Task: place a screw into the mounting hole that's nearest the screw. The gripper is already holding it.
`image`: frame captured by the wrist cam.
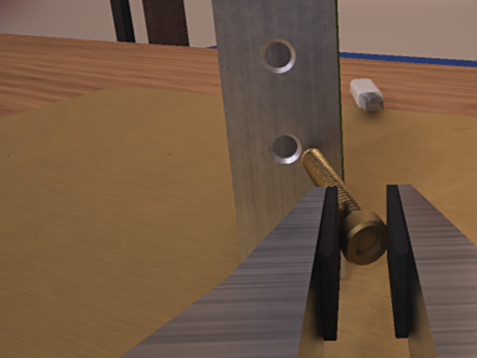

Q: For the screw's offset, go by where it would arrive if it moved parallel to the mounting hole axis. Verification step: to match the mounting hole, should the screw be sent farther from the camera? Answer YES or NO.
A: NO
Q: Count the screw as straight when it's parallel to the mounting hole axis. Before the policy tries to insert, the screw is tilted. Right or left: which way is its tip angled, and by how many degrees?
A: Left, 15 degrees
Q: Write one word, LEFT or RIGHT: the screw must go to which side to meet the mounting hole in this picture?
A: LEFT
